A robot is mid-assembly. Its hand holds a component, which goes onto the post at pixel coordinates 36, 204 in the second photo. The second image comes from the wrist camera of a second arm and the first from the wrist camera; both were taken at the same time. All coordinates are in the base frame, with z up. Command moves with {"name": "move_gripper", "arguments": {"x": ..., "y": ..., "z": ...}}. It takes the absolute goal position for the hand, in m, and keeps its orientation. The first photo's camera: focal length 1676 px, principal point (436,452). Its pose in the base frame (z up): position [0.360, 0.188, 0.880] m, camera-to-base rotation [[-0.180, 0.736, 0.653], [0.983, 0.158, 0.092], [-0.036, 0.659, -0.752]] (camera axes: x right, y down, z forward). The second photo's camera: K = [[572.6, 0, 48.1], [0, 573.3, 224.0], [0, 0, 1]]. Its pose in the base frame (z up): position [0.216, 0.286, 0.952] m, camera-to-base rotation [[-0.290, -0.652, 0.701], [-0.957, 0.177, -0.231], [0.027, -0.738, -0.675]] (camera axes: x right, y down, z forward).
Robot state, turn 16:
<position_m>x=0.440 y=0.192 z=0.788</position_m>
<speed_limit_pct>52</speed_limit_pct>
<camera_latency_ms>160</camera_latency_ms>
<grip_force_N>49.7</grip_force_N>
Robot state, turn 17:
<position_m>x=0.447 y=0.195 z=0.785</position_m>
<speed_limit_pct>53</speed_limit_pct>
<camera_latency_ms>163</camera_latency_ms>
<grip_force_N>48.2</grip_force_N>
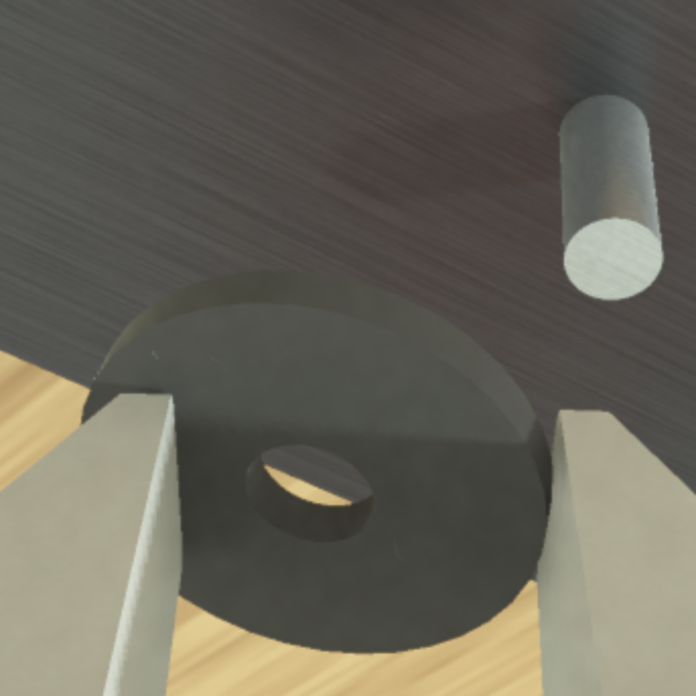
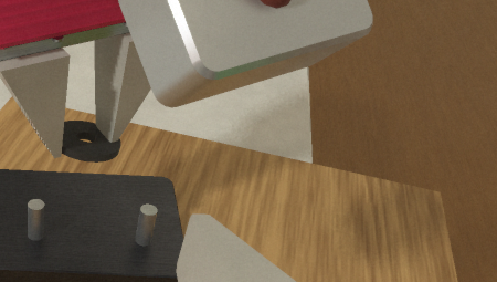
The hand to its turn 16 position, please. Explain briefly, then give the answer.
Now at x=0.447 y=0.195 z=0.785
Move by x=-0.007 y=-0.003 z=0.003
x: 0.447 - 0.007 = 0.440
y: 0.195 - 0.003 = 0.192
z: 0.785 + 0.003 = 0.788
Answer: {"name": "move_gripper", "arguments": {"x": 0.440, "y": 0.192, "z": 0.788}}
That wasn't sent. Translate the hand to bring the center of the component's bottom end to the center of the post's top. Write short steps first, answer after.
Now at x=0.447 y=0.195 z=0.785
Move by x=0.002 y=0.025 z=-0.037
x: 0.447 + 0.002 = 0.449
y: 0.195 + 0.025 = 0.220
z: 0.785 - 0.037 = 0.748
Answer: {"name": "move_gripper", "arguments": {"x": 0.449, "y": 0.220, "z": 0.748}}
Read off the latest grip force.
48.2 N
